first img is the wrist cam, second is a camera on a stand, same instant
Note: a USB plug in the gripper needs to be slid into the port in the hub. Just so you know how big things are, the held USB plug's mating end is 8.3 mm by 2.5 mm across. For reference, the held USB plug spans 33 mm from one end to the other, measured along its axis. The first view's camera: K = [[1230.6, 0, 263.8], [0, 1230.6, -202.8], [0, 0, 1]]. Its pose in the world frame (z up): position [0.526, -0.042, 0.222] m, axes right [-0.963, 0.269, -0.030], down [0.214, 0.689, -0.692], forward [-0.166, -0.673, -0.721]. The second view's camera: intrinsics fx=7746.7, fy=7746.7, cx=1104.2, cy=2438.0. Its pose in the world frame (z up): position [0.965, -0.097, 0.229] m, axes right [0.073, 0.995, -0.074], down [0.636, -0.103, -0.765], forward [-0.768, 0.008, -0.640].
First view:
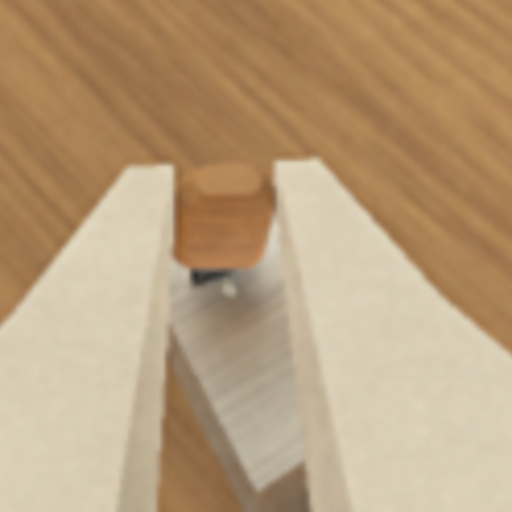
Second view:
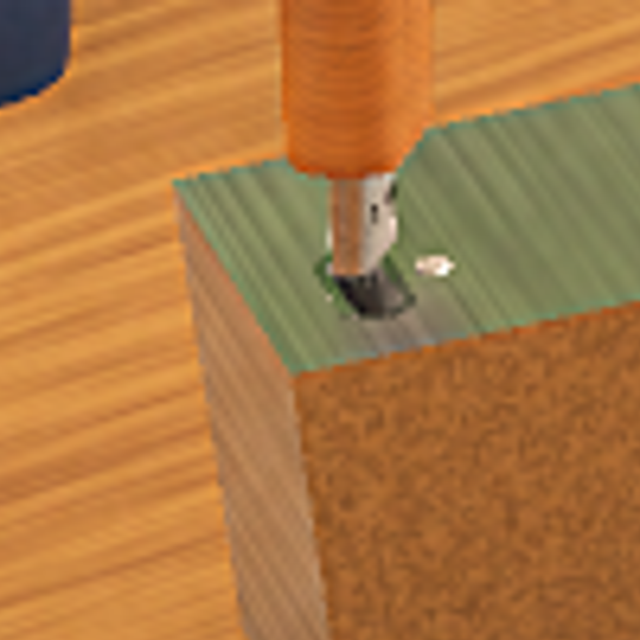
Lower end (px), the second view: [364, 257]
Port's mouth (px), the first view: [215, 265]

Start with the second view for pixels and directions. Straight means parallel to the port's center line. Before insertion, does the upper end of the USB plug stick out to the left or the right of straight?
right

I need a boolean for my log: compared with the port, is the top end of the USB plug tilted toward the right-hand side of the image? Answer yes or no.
yes
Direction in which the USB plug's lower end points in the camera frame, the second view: [-0.02, 0.83, 0.56]
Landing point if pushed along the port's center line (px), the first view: [215, 267]
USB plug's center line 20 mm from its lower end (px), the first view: [223, 214]
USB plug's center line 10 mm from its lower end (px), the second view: [358, 93]
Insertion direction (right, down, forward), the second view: [0.07, 0.76, 0.64]
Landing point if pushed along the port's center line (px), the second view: [368, 283]
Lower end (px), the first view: [215, 262]
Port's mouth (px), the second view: [364, 284]

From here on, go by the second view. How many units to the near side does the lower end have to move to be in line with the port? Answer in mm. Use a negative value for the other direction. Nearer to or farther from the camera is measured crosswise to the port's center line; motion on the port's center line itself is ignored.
+0.1

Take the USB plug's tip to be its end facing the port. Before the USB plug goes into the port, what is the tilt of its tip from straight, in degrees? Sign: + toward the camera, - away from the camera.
+5°

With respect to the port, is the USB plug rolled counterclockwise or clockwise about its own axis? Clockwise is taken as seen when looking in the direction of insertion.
Clockwise

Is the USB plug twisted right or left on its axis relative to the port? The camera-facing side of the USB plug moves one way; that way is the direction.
Left
